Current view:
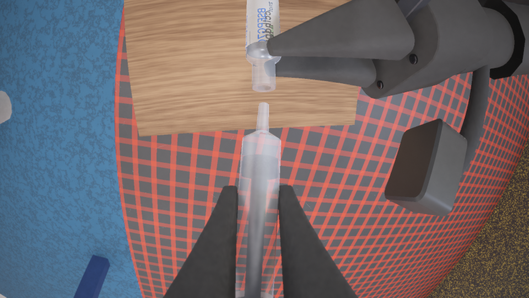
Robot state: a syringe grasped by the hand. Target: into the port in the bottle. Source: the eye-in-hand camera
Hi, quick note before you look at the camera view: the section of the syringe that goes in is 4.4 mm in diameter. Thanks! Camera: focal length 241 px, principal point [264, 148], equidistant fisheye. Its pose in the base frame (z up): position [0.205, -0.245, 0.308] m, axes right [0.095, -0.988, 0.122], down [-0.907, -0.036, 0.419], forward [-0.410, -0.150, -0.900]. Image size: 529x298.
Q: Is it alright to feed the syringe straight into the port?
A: Not yet. Swing the syringe's rear end 4 deg to the right and 9 deg further from the camera, pivoting on its leading end. Shift the syringe 15.3 mm further from the camera. Then guide it straight in.
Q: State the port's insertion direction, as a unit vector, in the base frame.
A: [0.84, 0.03, -0.54]
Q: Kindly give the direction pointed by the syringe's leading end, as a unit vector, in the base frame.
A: [0.76, -0.06, -0.65]
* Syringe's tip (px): [263, 104]
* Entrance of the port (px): [263, 87]
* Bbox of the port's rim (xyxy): [257, 85, 270, 90]
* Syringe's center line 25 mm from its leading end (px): [259, 173]
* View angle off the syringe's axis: 63 deg
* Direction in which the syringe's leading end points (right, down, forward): [0.06, -0.96, 0.28]
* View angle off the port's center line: 68 deg
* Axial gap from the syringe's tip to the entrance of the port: 12.7 mm
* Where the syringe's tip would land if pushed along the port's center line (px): [263, 72]
